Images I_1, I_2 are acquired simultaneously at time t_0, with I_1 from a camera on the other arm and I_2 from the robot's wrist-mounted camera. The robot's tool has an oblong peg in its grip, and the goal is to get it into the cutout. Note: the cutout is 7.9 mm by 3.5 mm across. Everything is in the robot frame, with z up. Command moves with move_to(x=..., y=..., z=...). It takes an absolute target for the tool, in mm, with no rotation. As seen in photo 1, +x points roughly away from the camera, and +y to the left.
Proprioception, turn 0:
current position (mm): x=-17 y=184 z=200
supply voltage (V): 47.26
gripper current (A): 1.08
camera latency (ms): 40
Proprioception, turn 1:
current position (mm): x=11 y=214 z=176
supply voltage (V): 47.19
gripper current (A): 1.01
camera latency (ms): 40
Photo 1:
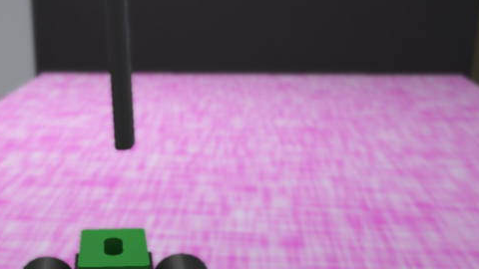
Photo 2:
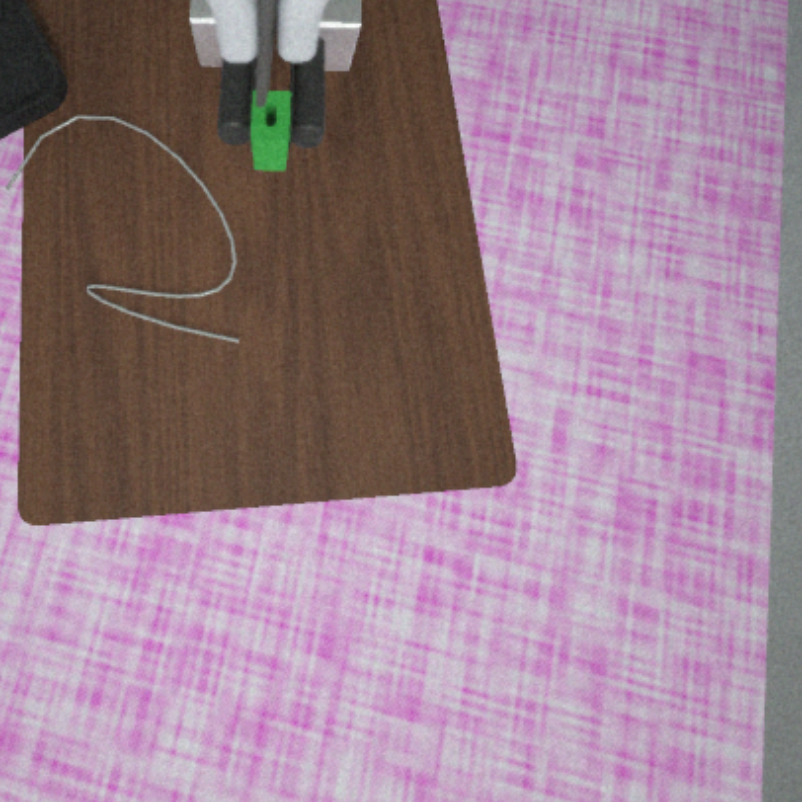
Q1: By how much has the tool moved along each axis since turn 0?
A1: x=28 y=30 z=-24
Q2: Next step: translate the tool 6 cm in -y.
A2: move_to(x=11, y=154, z=176)
